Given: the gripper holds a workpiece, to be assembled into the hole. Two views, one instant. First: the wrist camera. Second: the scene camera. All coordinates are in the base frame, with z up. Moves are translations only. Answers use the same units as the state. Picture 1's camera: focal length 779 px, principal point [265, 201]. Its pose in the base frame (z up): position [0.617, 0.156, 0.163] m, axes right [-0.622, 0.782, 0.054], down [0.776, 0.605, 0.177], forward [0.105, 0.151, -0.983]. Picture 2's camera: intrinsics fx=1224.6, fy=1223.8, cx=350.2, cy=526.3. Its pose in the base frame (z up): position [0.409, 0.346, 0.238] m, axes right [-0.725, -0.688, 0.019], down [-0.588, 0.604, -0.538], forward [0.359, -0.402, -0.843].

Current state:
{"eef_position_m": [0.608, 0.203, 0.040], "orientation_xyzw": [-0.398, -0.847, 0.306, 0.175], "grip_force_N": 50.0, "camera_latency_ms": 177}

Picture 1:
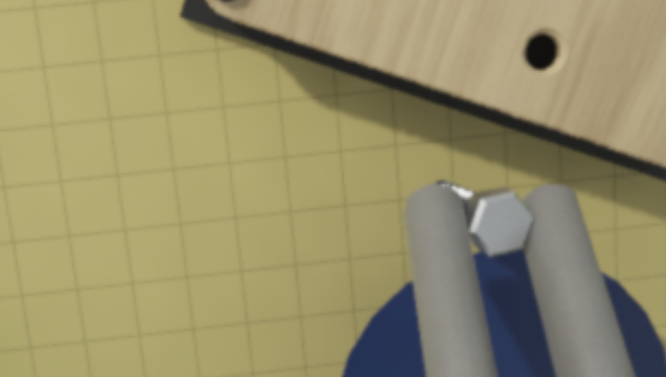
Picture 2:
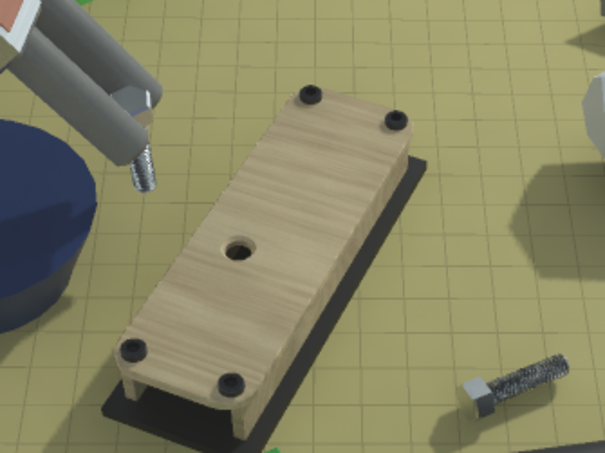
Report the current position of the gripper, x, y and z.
[0.608, 0.203, 0.040]
